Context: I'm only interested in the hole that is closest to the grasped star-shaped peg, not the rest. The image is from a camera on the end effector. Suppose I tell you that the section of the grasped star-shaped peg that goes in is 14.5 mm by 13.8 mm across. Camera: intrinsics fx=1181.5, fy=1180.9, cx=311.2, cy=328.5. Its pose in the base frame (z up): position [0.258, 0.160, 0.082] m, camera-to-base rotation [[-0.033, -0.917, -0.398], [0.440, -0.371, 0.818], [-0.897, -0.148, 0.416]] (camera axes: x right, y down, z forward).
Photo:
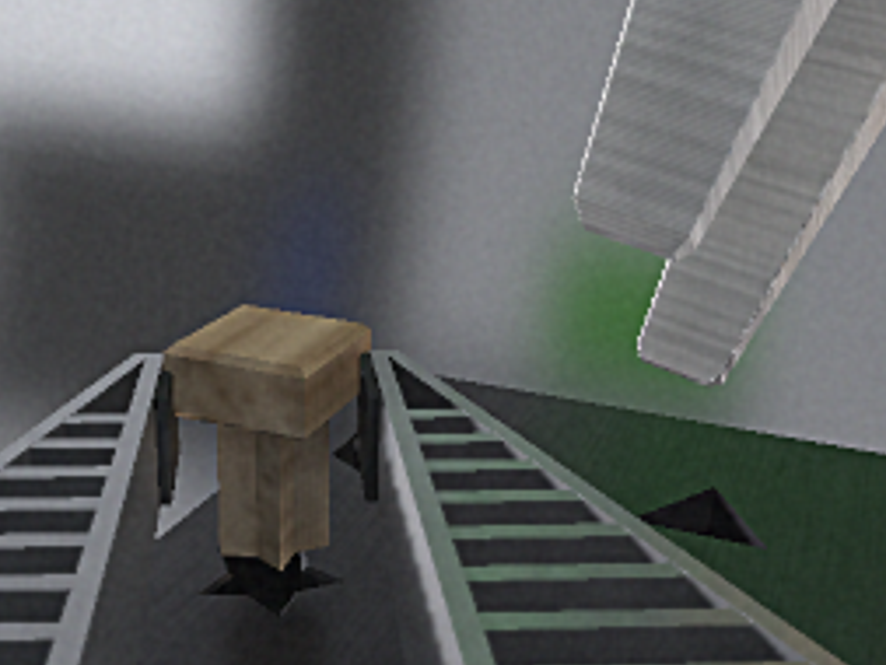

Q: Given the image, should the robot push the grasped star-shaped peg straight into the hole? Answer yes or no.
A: Yes. It's lined up and straight, so slide it straight in.
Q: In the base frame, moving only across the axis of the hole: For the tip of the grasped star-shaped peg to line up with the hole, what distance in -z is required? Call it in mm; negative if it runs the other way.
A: -1
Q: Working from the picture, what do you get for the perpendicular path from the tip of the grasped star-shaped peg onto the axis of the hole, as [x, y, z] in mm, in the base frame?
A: [0.0, 0.0, 0.6]
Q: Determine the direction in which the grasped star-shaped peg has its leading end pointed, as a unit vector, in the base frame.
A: [-1.00, -0.08, 0.00]
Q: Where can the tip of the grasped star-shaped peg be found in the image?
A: (272, 541)
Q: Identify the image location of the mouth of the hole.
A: (269, 575)
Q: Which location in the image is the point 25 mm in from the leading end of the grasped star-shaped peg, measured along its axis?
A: (270, 367)
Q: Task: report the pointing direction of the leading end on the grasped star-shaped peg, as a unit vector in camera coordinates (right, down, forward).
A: [0.00, 0.94, 0.33]
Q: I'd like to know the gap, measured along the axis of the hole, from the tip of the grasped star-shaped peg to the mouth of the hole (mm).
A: 5 mm
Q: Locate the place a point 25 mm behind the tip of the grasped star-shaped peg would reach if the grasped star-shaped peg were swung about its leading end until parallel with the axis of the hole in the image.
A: (270, 367)
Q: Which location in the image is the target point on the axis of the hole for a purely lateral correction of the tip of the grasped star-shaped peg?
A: (268, 540)
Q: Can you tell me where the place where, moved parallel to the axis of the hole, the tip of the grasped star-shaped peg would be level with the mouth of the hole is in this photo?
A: (272, 576)
